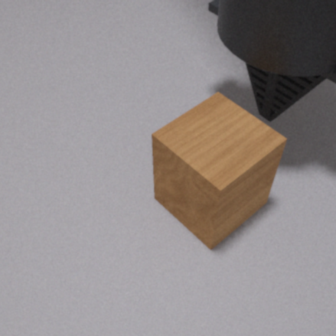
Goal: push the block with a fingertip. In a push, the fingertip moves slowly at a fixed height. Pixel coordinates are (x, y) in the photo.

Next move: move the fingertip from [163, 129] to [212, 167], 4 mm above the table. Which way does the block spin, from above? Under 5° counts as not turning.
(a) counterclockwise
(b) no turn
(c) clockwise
c

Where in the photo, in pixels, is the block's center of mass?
[214, 171]

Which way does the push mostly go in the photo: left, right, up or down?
right
